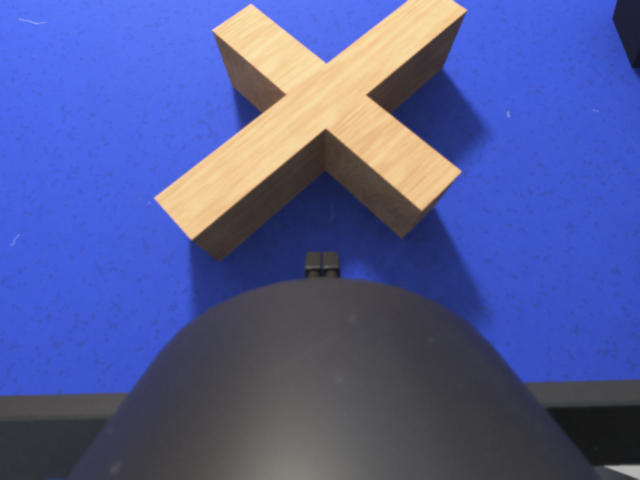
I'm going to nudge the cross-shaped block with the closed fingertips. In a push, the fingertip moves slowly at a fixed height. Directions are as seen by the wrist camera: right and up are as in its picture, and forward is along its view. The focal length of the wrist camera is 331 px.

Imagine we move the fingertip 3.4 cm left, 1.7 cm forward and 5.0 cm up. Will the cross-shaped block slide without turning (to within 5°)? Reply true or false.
false
